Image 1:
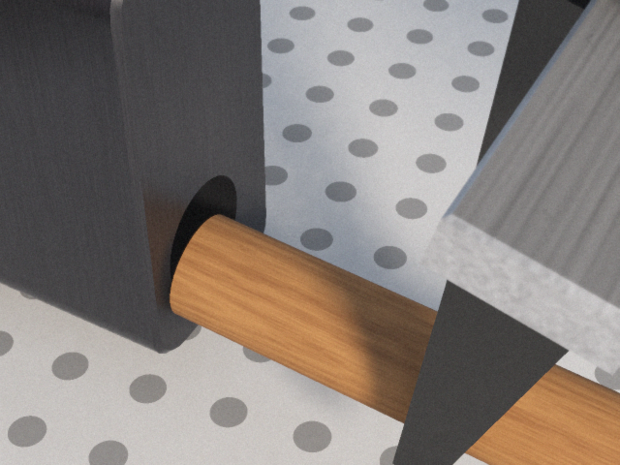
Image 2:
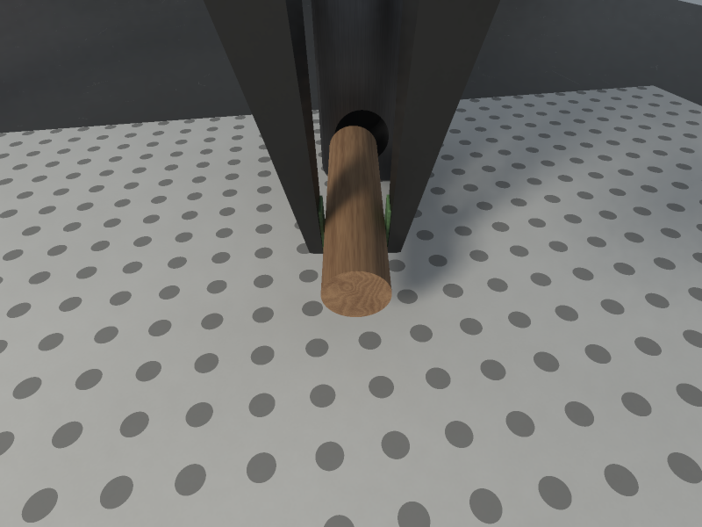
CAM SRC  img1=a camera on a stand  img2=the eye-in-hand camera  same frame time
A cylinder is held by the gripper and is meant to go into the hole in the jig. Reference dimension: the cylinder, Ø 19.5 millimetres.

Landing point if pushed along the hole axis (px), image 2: (353, 147)
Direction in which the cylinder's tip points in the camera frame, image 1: [-0.88, -0.39, 0.29]
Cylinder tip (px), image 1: (200, 264)
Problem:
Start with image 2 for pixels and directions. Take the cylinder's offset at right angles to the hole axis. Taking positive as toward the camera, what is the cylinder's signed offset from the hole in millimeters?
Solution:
-4.1 mm
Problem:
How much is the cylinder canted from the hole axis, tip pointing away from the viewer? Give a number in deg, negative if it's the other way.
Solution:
-5
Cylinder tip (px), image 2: (353, 148)
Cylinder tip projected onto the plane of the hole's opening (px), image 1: (195, 262)
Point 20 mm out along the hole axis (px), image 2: (362, 159)
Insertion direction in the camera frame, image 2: [0.00, -0.65, 0.76]
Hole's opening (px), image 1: (204, 234)
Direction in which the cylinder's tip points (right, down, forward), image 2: [-0.01, -0.71, 0.70]
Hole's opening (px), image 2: (361, 137)
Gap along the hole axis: 1.0 mm
